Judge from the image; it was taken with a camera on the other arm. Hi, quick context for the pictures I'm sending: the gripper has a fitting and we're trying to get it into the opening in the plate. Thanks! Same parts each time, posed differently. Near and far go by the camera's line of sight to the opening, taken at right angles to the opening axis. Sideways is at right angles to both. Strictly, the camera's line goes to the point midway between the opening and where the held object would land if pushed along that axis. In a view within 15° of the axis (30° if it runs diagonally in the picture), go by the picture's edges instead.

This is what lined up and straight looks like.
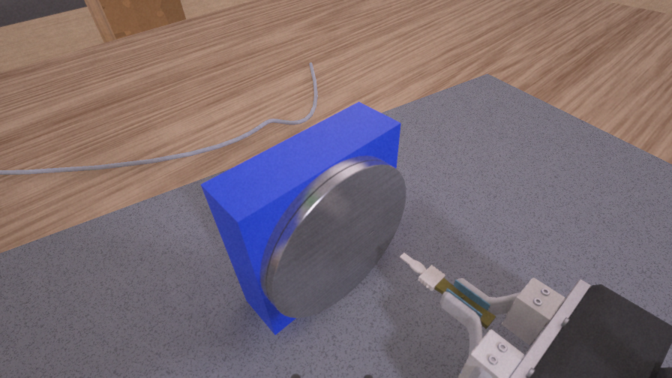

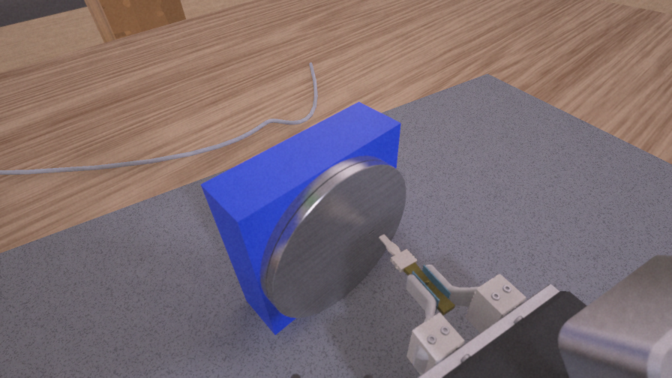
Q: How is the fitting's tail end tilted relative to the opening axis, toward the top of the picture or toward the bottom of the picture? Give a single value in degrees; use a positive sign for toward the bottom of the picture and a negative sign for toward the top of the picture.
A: 9.6

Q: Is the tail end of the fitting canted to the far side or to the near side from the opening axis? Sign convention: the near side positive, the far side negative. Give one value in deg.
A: 6.5
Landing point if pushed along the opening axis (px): (371, 228)

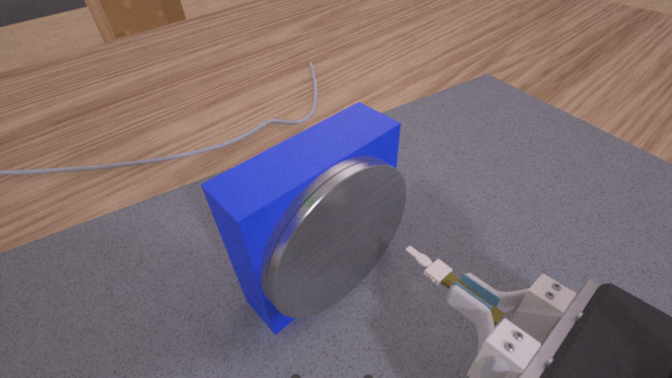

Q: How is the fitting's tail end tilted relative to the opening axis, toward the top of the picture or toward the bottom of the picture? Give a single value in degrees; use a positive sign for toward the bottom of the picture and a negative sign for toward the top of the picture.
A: 1.7

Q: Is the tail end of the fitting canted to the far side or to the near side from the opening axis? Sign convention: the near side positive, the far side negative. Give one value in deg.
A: 0.7
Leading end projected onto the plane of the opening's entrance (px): (372, 221)
